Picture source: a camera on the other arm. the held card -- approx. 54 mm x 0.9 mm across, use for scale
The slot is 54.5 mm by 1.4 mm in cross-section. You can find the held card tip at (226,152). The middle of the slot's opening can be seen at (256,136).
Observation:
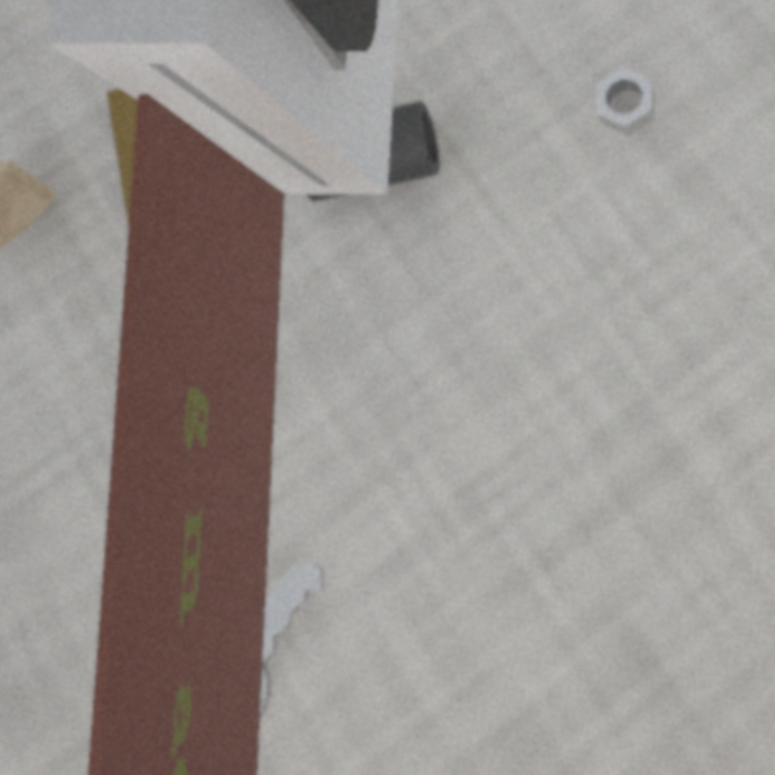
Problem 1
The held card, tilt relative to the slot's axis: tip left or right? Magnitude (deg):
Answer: 2° left

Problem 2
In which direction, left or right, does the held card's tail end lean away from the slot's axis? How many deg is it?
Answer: 2° right

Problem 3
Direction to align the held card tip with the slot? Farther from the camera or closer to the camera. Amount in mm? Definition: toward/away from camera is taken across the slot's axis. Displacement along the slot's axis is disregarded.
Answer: 2.3 mm farther

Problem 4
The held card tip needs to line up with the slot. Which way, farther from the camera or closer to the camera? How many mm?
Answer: 2.3 mm farther

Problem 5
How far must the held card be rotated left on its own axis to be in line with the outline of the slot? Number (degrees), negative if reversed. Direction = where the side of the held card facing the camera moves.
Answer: +5

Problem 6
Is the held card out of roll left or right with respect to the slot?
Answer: Right

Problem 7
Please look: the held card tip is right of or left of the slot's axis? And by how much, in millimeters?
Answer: 2.8 mm left

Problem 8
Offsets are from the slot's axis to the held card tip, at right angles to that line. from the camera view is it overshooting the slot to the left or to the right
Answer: to the left

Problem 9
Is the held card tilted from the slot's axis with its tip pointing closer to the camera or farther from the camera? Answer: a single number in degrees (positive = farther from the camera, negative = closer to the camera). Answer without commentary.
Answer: -1

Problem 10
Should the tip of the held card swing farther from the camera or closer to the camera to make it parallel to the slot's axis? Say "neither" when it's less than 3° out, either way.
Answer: neither

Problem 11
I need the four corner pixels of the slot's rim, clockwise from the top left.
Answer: (150,66), (166,66), (329,184), (318,184)

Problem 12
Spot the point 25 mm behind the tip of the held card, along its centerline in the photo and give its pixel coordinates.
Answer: (211,406)

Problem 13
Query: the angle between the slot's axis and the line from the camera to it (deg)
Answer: 78

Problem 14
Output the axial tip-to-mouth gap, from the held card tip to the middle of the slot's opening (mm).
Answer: 2.4

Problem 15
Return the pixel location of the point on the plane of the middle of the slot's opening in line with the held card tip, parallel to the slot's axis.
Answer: (228,129)
